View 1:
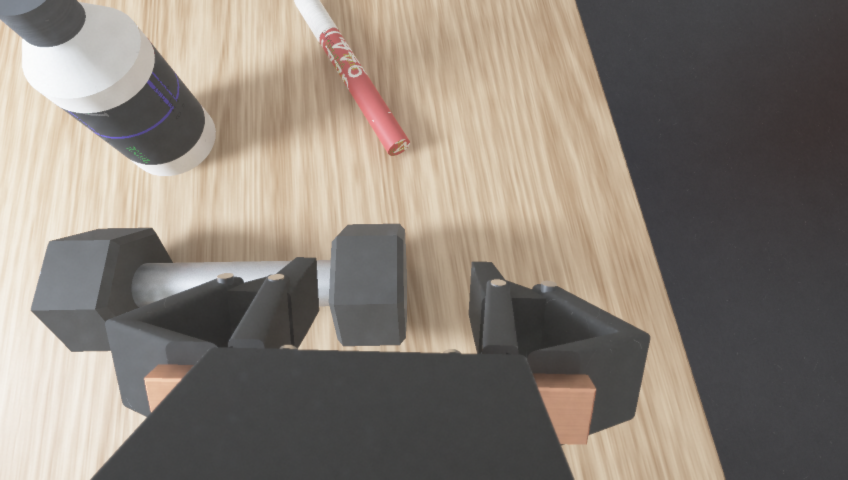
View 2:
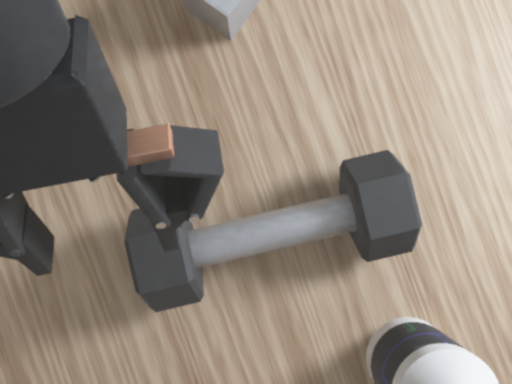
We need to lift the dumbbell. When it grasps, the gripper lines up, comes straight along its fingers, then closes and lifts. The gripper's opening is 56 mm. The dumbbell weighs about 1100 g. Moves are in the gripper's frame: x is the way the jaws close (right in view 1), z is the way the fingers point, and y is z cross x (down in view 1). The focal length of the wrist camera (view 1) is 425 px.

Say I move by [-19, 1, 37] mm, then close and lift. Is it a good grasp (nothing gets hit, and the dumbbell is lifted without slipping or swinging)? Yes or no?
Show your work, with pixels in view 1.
Open fingertips: [296, 253] and [420, 256]
Their height above the table: 62 mm
Way in: clear.
The fingers overlap it by 1 mm from their tips.
They meet a corner or a slope.
That's too steep for friction to hold.
Answer: No

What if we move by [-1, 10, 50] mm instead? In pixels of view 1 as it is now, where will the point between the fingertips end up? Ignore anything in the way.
[400, 265]

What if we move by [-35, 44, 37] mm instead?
[326, 338]
